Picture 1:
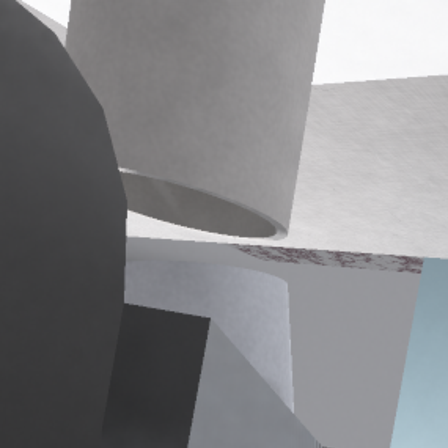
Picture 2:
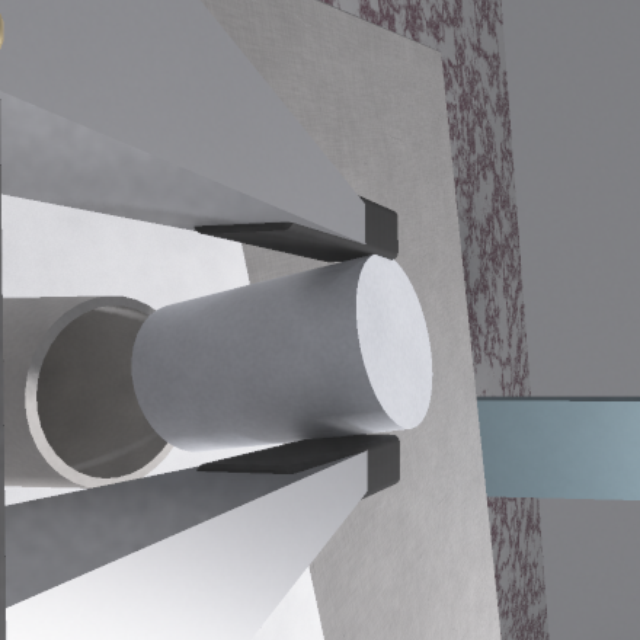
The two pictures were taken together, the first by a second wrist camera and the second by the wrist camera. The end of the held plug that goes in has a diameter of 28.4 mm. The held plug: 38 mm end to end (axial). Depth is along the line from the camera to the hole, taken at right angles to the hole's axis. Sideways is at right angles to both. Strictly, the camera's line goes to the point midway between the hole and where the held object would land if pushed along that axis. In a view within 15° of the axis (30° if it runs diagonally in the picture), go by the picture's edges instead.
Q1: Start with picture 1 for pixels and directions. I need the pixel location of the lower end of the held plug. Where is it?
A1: (200, 279)

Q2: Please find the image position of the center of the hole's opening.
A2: (176, 207)

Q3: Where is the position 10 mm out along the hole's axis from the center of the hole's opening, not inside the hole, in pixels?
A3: (166, 275)

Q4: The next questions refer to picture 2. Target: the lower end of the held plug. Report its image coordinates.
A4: (193, 377)

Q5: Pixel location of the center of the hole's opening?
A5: (120, 391)

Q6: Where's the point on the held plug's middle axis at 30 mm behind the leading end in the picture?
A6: (352, 349)

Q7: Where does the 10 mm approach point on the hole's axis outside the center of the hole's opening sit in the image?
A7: (173, 391)

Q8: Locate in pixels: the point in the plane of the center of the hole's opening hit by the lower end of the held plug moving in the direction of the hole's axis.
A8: (147, 377)

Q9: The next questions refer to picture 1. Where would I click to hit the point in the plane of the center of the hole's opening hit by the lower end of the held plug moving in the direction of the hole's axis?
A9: (209, 220)

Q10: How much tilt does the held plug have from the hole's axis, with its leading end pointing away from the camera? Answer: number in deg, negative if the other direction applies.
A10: 4

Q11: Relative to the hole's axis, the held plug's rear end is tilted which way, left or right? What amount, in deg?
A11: Right, 9°

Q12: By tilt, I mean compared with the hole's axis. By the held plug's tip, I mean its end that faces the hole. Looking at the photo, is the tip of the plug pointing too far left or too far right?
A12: It's pointing too far left.

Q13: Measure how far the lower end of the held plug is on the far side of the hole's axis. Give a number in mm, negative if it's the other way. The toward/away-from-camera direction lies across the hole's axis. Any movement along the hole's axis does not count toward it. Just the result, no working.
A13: 4

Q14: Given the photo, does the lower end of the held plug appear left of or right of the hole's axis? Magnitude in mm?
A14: Right, 5 mm

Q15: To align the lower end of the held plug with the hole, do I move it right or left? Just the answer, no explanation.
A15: Left

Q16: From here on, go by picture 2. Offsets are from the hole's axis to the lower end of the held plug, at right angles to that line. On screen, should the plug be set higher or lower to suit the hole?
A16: lower
